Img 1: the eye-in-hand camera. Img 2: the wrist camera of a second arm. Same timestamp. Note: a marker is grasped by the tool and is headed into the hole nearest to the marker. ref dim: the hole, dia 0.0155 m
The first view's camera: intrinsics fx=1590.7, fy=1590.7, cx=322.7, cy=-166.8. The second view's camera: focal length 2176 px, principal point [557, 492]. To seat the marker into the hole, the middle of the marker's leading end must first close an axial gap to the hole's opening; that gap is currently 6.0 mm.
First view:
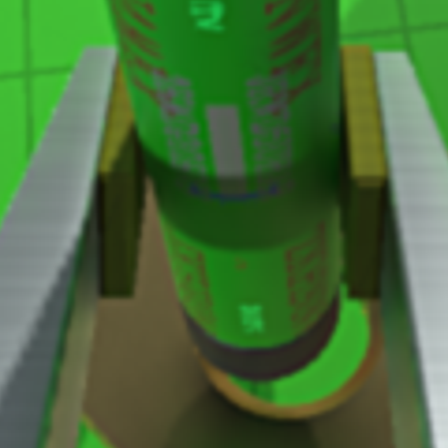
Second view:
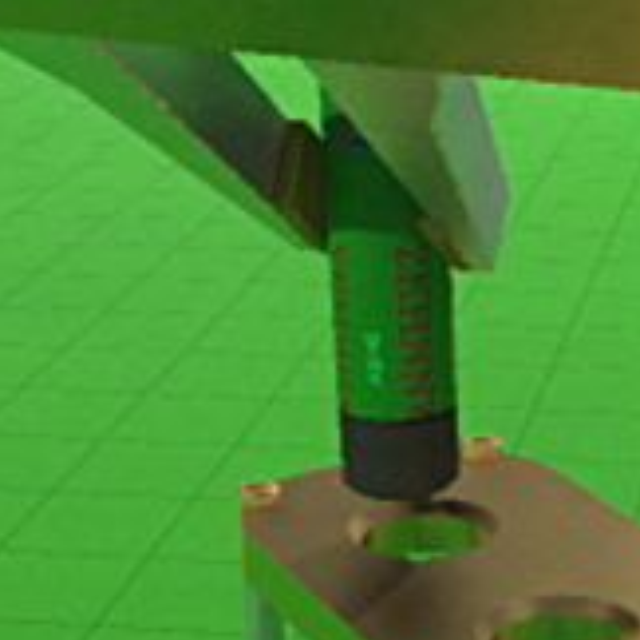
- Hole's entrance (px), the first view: [289, 317]
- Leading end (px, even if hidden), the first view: [262, 306]
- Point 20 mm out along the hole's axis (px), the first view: [285, 240]
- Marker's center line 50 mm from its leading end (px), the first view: [231, 54]
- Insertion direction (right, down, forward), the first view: [0.00, 0.58, 0.82]
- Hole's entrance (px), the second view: [423, 526]
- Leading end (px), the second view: [401, 482]
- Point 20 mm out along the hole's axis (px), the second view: [418, 371]
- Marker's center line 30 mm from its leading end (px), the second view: [389, 240]
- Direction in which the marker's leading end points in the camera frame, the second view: [0.02, 0.93, 0.37]
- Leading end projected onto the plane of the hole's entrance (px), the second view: [403, 527]
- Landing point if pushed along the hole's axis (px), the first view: [264, 327]
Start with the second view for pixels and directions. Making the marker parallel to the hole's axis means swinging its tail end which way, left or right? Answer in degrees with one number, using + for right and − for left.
+1
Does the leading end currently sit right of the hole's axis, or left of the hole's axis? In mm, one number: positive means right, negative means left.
-2.5
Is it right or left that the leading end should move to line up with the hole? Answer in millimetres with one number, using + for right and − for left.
+2.5
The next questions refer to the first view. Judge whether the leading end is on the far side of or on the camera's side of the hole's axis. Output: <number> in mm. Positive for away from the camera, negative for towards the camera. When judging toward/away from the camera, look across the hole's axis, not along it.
-0.7
